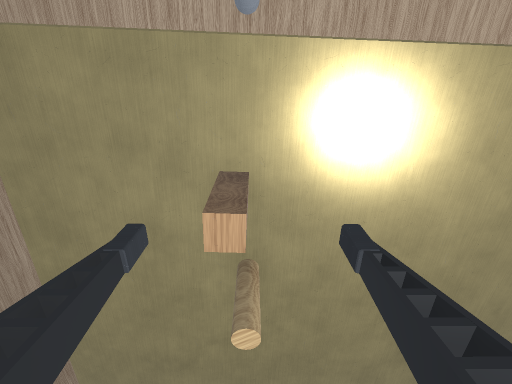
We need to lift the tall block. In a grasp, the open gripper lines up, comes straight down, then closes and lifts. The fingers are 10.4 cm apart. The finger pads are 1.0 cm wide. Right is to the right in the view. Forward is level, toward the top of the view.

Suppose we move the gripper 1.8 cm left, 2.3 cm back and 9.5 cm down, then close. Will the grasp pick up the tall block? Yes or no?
Yes

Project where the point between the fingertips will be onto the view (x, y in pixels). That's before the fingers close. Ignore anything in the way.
(228, 200)

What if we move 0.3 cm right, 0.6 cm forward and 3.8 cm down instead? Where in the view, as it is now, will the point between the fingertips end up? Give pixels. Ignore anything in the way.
(249, 196)

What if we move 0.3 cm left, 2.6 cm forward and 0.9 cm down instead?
(238, 183)

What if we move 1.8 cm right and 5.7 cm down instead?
(270, 193)

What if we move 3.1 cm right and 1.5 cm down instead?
(297, 221)

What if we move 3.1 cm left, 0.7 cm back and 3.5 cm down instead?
(200, 215)

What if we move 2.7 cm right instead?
(293, 233)

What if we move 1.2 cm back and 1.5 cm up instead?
(243, 271)
